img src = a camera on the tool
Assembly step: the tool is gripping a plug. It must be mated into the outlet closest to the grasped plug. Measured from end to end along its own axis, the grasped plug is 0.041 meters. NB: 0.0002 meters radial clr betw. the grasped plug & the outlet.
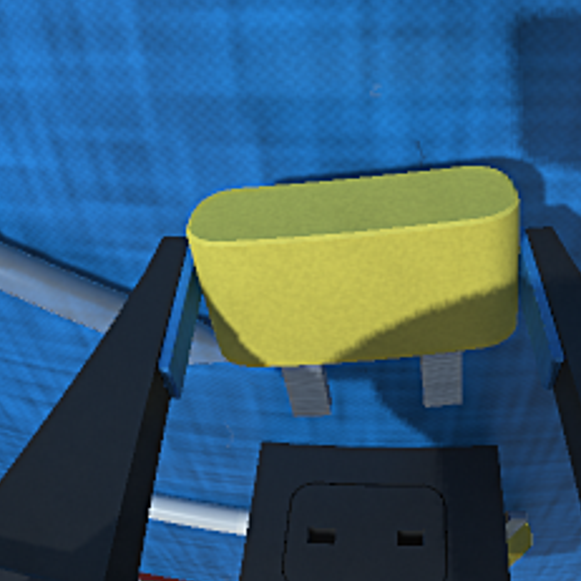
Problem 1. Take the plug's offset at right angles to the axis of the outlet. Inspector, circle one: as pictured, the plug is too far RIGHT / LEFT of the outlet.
Right
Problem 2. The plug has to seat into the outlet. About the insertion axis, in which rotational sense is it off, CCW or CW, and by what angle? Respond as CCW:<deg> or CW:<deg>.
CCW:3
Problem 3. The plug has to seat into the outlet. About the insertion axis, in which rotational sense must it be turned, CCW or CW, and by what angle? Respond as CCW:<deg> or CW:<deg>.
CW:3
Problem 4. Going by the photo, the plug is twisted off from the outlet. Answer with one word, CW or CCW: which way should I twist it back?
CW
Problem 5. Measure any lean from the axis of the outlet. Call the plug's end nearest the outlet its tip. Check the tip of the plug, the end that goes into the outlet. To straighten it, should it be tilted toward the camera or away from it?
Away from it
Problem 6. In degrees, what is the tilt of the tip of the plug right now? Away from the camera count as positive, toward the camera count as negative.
-10°
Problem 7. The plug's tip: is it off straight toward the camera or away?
Toward, by 10°.
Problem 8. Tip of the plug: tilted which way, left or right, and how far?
5° to the right
